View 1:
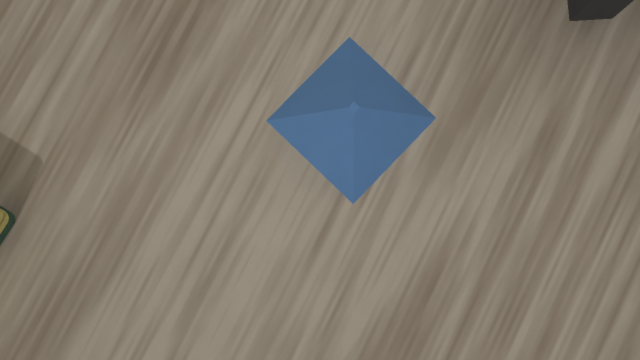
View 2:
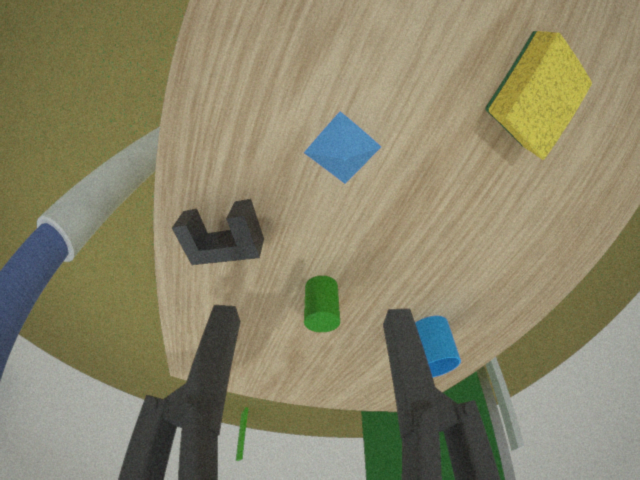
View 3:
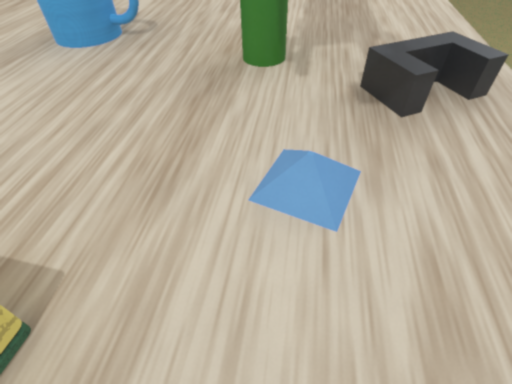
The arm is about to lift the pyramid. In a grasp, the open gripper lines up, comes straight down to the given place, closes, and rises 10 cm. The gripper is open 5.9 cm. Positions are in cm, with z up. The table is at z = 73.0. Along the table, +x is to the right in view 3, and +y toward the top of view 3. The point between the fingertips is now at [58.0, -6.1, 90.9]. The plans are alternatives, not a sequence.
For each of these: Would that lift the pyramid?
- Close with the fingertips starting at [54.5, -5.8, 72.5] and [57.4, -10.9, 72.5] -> No.
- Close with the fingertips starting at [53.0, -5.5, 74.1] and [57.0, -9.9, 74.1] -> No.
